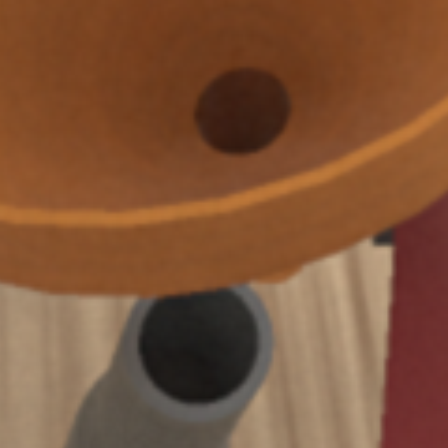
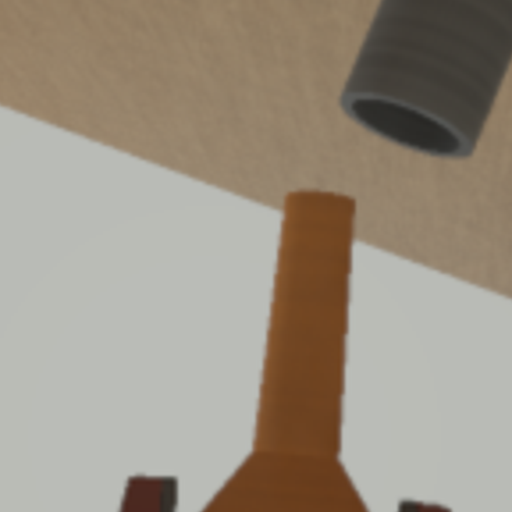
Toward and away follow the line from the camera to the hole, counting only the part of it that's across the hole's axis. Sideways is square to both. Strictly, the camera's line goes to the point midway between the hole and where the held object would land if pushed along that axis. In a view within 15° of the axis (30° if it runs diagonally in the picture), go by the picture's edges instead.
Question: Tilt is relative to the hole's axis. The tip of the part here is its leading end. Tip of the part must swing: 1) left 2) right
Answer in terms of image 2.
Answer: 2
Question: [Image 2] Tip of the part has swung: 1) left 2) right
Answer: 1
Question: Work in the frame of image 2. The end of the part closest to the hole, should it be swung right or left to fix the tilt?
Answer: It should be swung right.
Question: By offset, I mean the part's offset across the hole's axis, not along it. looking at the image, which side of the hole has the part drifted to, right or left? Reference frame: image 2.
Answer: left
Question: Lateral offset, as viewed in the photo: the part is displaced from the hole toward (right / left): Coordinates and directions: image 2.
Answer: Left
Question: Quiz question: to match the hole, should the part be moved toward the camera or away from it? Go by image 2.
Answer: Toward it
